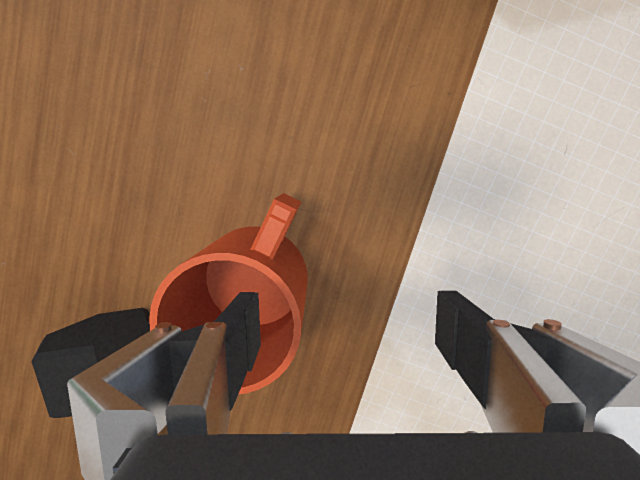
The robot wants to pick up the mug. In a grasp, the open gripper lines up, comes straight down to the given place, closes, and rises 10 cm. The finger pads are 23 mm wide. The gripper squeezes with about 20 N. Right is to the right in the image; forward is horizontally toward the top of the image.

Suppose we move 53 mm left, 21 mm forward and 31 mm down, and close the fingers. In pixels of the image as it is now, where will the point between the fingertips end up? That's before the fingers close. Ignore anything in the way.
[234, 250]

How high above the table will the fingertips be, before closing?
71 mm

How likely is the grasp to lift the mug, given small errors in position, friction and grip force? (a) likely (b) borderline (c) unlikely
c
